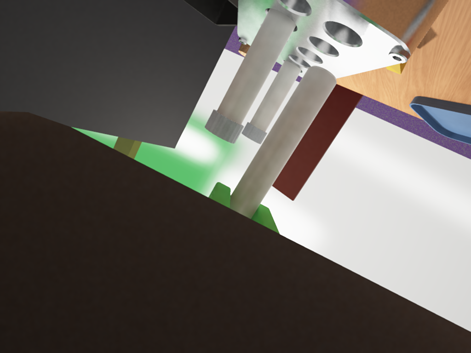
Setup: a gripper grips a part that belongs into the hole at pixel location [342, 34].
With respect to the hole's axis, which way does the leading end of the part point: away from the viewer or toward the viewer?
away
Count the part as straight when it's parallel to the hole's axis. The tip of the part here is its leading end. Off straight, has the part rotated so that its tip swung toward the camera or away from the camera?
Away from the camera
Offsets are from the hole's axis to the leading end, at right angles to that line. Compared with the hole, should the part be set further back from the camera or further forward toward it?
Further forward
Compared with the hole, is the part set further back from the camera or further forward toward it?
Further back
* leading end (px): [323, 74]
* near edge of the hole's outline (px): [346, 26]
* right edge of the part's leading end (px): [335, 81]
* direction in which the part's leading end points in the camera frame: [0.51, -0.85, -0.14]
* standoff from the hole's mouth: 12.5 mm
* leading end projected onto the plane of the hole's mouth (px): [340, 46]
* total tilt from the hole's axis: 6°
